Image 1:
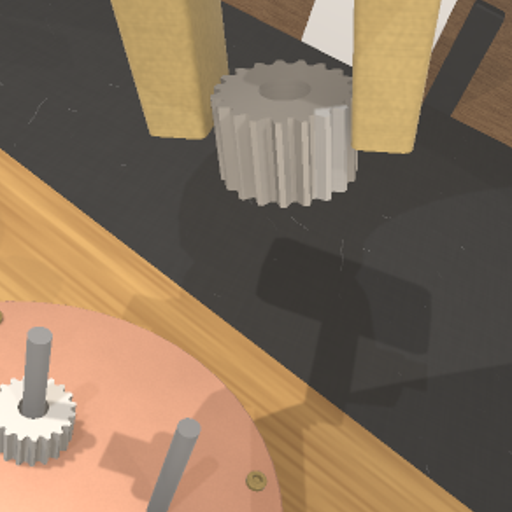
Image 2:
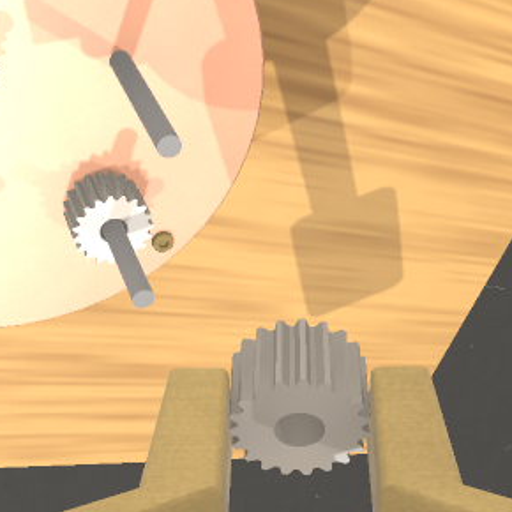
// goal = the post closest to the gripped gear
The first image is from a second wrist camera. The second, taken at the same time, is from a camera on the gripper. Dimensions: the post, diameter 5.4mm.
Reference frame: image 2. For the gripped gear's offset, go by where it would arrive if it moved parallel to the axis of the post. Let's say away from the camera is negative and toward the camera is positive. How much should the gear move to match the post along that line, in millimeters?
-1 mm

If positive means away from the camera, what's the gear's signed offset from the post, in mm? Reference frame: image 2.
-1 mm

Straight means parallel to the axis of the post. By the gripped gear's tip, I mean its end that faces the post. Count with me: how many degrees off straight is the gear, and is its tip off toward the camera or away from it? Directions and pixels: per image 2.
8 degrees, away from the camera.

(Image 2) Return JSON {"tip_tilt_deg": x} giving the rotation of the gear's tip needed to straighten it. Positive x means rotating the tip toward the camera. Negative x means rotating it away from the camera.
{"tip_tilt_deg": 8}

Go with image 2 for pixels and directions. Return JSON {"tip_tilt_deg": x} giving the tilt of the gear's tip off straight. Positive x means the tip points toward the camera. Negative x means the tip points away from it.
{"tip_tilt_deg": -8}

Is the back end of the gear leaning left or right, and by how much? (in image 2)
Left, 20°

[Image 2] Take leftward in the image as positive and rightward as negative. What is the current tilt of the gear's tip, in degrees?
-20°

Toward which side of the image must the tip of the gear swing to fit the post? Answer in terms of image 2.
Left
